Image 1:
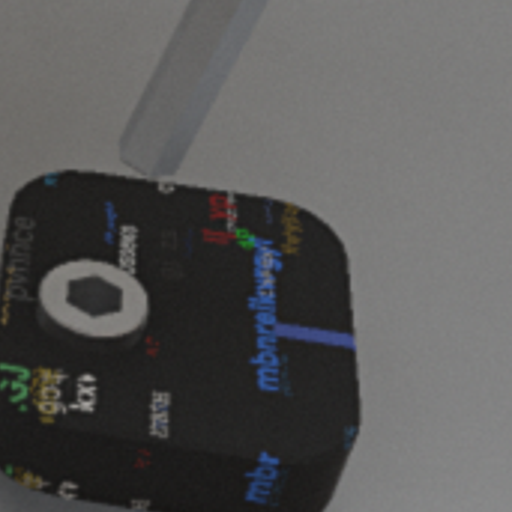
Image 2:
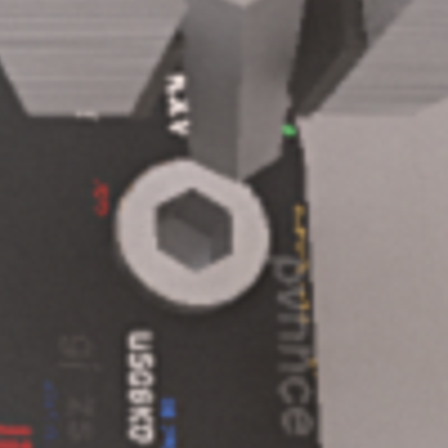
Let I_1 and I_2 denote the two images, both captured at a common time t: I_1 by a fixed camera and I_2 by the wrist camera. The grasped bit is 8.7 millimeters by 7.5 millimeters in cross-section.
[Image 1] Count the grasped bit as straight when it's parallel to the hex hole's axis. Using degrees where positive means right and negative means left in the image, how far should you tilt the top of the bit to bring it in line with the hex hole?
-11.8°
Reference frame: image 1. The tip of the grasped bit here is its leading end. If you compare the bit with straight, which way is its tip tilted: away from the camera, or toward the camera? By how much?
Toward the camera, 9.6 degrees
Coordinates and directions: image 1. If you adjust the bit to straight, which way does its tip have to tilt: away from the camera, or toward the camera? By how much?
Away from the camera, 9.6 degrees
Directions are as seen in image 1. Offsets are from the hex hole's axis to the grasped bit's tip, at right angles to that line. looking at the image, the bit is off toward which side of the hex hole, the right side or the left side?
the right side
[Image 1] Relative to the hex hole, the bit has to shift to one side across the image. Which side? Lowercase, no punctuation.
left
